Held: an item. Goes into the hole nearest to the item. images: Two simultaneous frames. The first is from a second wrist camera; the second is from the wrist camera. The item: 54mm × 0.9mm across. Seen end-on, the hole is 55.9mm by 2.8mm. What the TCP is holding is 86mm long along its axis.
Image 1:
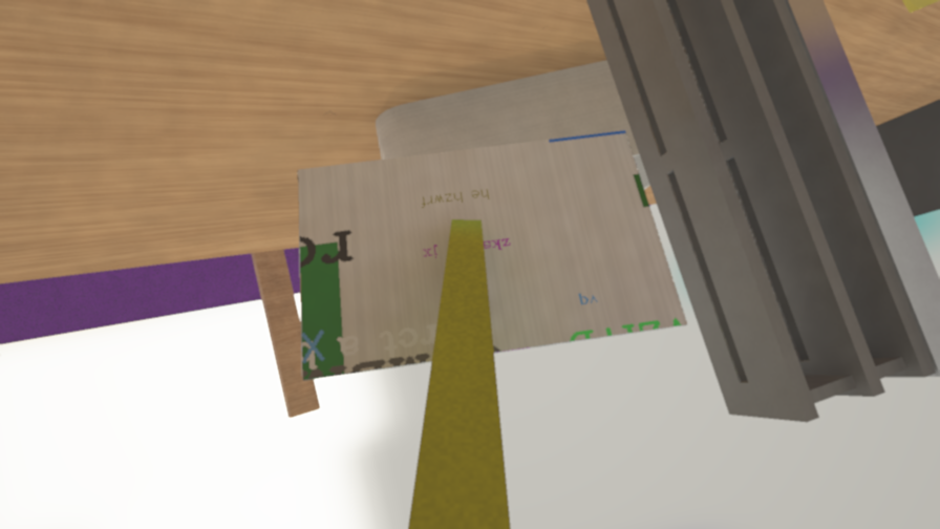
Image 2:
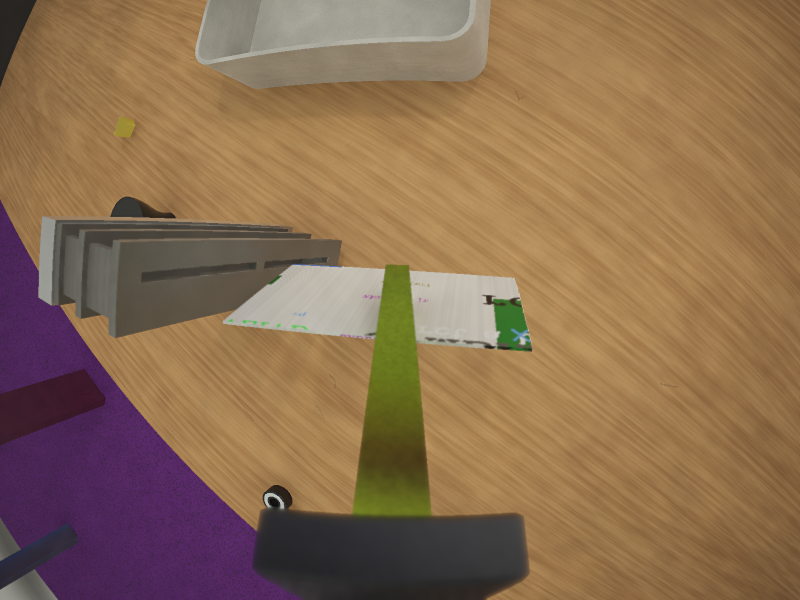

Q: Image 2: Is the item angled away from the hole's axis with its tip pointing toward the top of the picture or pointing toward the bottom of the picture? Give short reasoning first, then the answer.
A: Tip at [262, 289]
50 mm back along its center line: [407, 299]
If it were straight, that would be at [399, 328]
The difference has a component of 30.4 px toward the top of the picture
At about 3.26 px/mm, that's 30.4 / 3.26 = 9.3 mm
Its rear end leans asin(9.3 / 50) = 11° that way, so its tip points toward the bottom of the picture
So: Down
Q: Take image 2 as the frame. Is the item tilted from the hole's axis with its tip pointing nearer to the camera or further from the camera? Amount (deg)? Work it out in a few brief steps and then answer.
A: If it were straight, the item would be seen about 57° from end-on
It's seen about 63° from end-on
Its rear end leans 63 - 57 = 6° further from the camera, so its tip points nearer to the camera
So: Nearer, 6°
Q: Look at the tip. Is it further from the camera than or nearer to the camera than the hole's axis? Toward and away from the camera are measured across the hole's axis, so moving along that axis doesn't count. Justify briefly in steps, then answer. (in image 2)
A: Image 2: tip at [262, 289], hole at [207, 270]
Image 1: tip at [653, 220], hole at [705, 274]
Let g be the gap along the axis, d the offset away from image 2's camera, and s the offset downward in image 2
s ≈ 0.6 mm
In image 2 it looks 20.1 mm out along the axis: 0.76 g + 0.65 d = 20.1
In image 1 it looks -16.0 mm across the axis (down is positive): -0.97 d + 0.24 s = -16.0
Solving: g = 12.2 mm, d = 16.6 mm
So: Further
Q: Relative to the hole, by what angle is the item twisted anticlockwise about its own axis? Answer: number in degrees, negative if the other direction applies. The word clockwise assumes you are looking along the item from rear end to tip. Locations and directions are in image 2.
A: 14
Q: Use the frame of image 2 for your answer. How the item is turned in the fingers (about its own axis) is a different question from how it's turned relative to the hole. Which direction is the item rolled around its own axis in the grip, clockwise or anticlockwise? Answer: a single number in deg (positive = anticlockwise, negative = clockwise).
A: -22
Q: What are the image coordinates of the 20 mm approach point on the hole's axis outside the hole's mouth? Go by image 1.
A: [637, 293]
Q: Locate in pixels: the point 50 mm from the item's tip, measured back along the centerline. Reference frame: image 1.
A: [451, 246]
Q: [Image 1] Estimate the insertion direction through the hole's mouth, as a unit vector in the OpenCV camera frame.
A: [0.94, -0.23, 0.24]
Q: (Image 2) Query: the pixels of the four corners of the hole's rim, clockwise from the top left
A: [142, 273], [257, 262], [256, 269], [141, 282]
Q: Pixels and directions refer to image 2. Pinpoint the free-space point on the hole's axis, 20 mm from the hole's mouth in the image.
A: [255, 285]
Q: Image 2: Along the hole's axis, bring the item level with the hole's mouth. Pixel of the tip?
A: [235, 281]
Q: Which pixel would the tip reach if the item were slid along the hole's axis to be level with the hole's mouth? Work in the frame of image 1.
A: [696, 209]
